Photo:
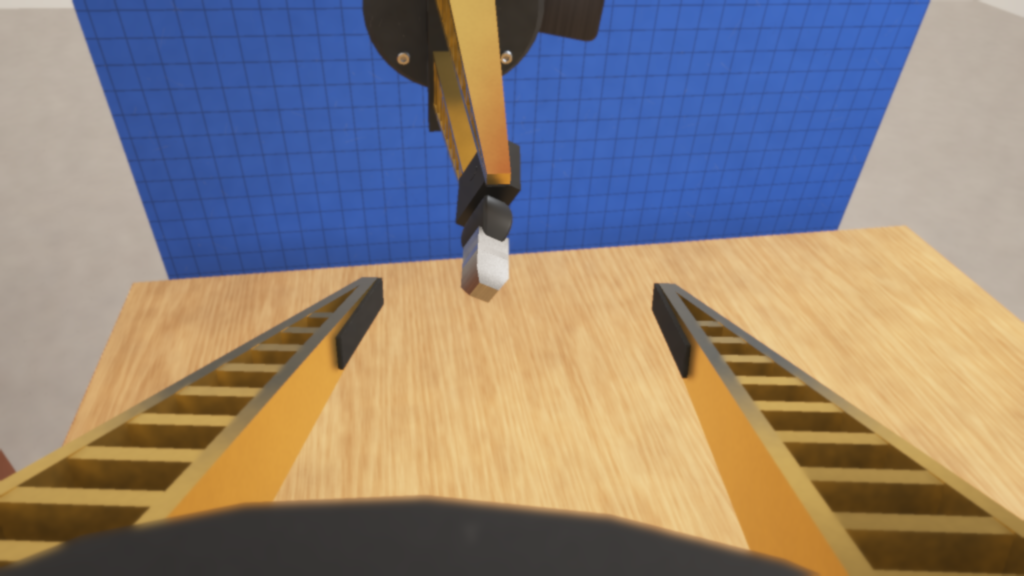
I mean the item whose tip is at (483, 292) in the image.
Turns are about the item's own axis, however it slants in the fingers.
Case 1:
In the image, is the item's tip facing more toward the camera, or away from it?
toward

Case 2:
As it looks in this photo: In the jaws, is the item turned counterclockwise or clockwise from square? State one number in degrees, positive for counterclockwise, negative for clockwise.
-26
